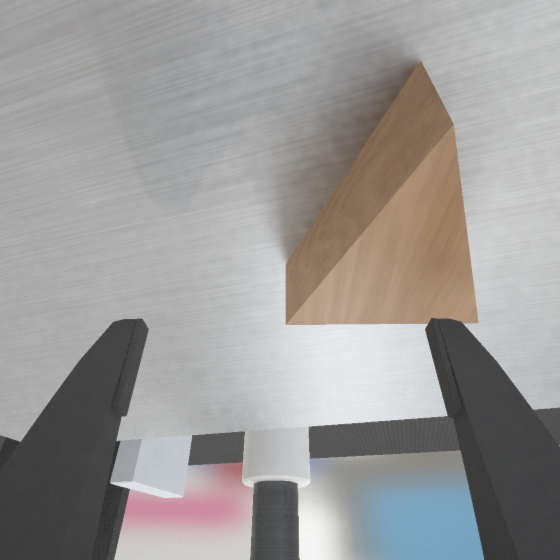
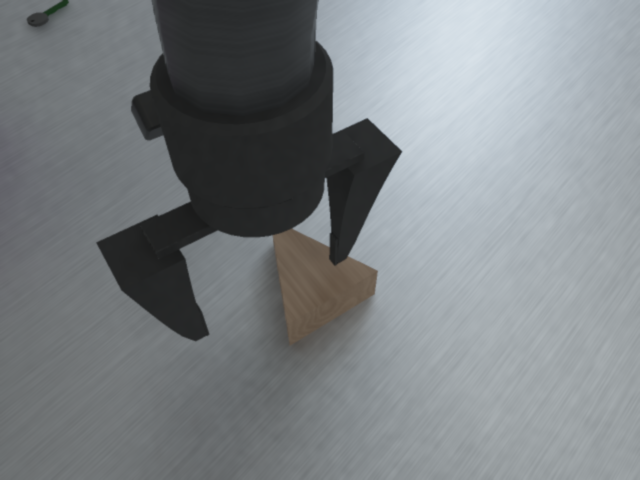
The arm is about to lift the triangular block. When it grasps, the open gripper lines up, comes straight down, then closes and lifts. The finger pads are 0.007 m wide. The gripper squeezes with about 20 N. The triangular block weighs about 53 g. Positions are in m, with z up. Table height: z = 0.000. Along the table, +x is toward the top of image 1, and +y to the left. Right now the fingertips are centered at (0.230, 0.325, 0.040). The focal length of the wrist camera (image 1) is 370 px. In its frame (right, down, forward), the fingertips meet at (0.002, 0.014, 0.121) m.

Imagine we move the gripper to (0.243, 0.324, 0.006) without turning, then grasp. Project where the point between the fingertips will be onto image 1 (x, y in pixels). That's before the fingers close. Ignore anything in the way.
(287, 222)

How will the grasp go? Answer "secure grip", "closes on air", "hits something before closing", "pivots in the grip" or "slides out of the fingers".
hits something before closing

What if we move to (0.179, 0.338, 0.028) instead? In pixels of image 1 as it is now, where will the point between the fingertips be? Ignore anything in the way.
(254, 356)

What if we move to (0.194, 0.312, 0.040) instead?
(315, 369)

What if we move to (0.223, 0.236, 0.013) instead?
(514, 273)

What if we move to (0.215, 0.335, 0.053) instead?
(256, 378)

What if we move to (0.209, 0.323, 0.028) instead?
(289, 323)

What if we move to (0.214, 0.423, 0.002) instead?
(54, 264)
